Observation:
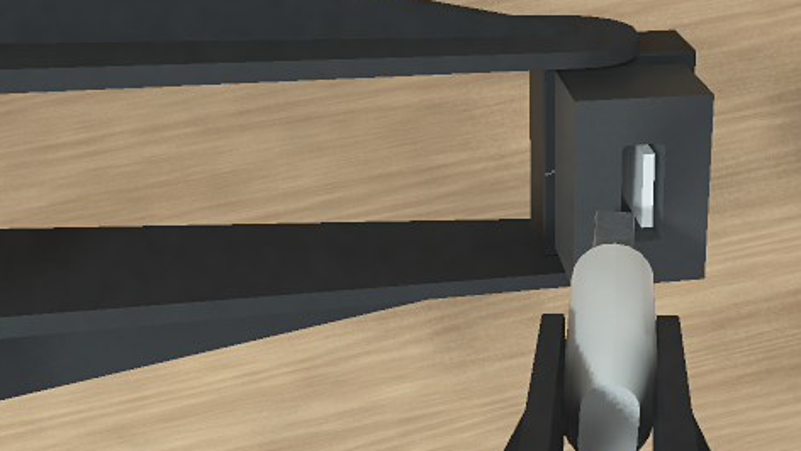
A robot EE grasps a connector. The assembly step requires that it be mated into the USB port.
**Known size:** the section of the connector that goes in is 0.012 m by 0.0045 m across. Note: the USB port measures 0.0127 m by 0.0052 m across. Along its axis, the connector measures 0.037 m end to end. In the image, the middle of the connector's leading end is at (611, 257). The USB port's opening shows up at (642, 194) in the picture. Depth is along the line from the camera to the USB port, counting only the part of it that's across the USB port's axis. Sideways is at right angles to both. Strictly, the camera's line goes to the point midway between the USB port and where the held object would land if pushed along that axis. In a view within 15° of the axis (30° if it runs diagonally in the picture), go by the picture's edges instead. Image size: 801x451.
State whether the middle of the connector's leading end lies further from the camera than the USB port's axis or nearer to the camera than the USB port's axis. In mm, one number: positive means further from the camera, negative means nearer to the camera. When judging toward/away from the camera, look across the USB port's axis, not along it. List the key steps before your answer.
Tip at (611, 257), USB port at (642, 194)
Gap along the axis ≈ 6.4 mm
Pushed straight in, it lands at (600, 235)
Its miss has a component of 15.3 px further from the camera
Scale that way ≈ 7.36 px/mm
Offset = 15.3 / 7.36 = 2.1 mm
Final answer: 2.1
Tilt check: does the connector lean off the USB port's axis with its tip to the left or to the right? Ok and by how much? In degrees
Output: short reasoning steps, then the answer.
Tip at (611, 257)
30 mm back along its center line: (609, 388)
If it were straight, that would be at (679, 388)
The difference has a component of 60.3 px to the left
At about 10.45 px/mm, that's 60.3 / 10.45 = 5.8 mm
Its back end leans asin(5.8 / 30) = 11° that way, so its tip points to the right
Final answer: 11° right
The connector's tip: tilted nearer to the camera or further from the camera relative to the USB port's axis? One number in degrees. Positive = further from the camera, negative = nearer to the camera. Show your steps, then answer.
Tip at (611, 257)
30 mm back along its center line: (609, 388)
If it were straight, that would be at (679, 388)
The difference has a component of 30.5 px nearer to the camera
At about 8.72 px/mm, that's 30.5 / 8.72 = 3.5 mm
Its back end leans asin(3.5 / 30) = 7° that way, so its tip points further from the camera
Final answer: 7
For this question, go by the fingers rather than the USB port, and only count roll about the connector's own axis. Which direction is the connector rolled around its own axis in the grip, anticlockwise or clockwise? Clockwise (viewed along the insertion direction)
clockwise
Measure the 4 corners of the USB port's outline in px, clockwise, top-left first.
(622, 145), (665, 143), (661, 240), (620, 243)
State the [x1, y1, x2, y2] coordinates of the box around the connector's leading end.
[589, 209, 634, 304]
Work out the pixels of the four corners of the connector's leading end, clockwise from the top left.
(595, 209), (634, 212), (627, 304), (589, 302)
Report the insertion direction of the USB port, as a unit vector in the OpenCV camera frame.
[-0.23, -0.40, 0.89]
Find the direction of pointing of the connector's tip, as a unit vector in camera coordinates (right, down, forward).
[0.00, -0.39, 0.92]
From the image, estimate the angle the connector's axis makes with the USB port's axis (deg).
13
